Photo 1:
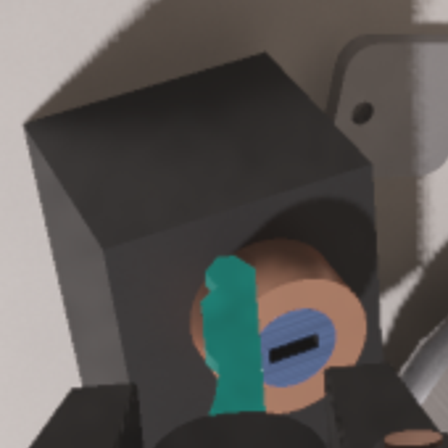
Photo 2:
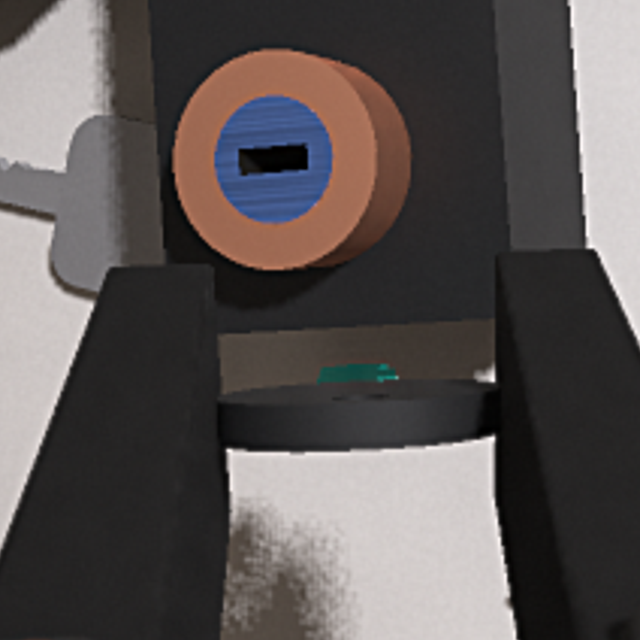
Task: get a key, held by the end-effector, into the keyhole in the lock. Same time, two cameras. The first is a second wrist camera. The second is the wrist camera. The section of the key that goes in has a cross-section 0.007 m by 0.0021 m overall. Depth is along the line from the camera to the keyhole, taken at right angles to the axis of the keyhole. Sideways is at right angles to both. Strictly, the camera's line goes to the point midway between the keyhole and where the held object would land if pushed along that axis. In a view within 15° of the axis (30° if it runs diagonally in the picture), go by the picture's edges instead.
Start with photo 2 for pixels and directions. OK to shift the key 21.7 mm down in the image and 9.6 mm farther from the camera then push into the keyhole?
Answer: Not yet. That move goes the wrong way. Tilt the key's rear end 20.5 degrees farther from the camera, pivoting on its tip. Move the key 21.7 mm up in the image and 9.6 mm farther from the camera. Then guide it straight in.
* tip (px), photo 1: (226, 263)
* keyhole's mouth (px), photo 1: (293, 348)
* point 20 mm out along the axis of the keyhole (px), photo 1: (356, 433)
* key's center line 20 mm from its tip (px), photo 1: (232, 365)
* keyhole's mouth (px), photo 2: (273, 159)
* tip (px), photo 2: (359, 375)
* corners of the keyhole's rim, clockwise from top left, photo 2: (238, 149), (307, 143), (308, 169), (239, 175)
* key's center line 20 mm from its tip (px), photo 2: (359, 391)
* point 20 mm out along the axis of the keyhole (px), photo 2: (183, 152)
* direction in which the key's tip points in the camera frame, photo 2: [-0.07, 0.05, 1.00]
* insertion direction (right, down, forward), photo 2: [0.28, 0.01, 0.96]
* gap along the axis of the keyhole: 5.6 mm
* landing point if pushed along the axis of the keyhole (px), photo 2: (378, 369)
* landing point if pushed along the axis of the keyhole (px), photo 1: (210, 240)

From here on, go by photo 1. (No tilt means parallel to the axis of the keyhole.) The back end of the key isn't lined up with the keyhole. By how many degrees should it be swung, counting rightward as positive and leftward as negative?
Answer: +18.9°
